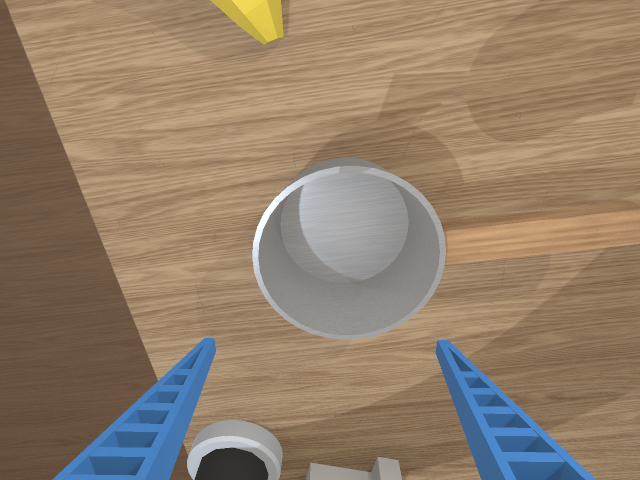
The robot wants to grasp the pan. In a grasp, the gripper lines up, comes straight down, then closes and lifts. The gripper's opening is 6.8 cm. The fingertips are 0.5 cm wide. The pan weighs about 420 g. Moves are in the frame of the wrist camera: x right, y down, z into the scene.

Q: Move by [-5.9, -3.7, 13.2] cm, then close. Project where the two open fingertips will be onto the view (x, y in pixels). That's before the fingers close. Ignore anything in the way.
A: [183, 233] and [285, 233]

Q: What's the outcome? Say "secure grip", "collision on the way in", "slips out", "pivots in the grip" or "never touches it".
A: secure grip
